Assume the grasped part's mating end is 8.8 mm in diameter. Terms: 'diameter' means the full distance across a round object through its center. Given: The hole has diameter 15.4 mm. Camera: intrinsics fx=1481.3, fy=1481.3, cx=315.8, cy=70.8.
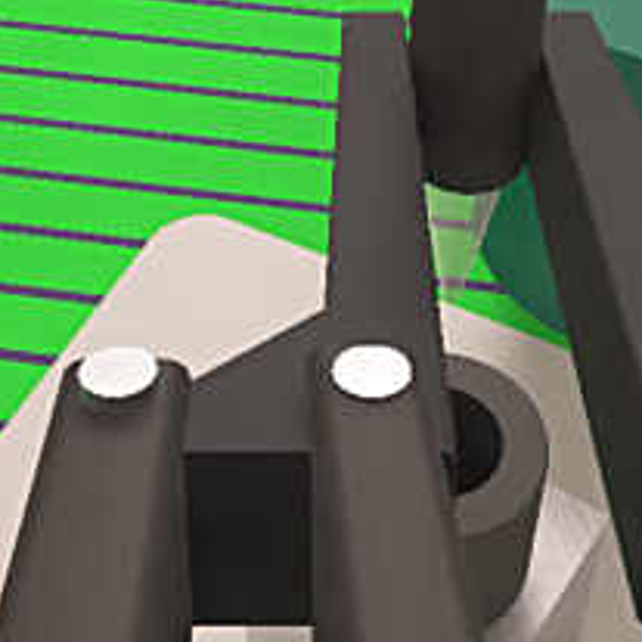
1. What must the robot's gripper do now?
It's lined up and straight, so slide it straight in.
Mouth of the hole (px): (437, 440)
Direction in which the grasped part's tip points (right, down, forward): [0.00, 0.74, 0.68]
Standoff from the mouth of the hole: 25.3 mm
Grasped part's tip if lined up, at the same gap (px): (450, 303)
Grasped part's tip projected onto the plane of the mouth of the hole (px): (438, 433)
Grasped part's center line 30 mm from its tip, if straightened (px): (470, 88)
